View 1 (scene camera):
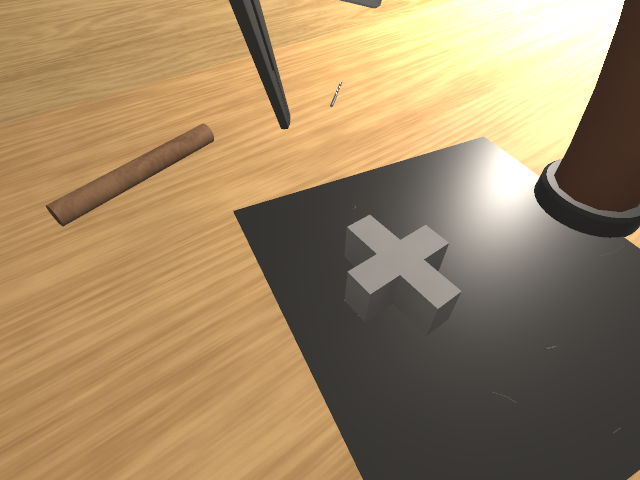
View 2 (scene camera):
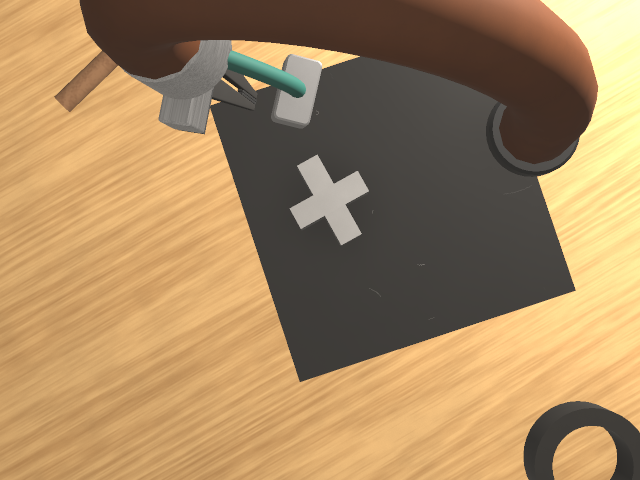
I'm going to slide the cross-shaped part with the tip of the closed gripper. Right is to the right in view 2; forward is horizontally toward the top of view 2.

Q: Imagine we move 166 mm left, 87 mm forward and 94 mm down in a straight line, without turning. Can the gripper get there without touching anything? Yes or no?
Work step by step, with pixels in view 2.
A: Path of the gripper's tip: (253, 102) to (96, 34)
Height above the table: 90 mm to -4 mm
After 159 mm, a finger hits the wooden rod at (130, 43).
Answer: No
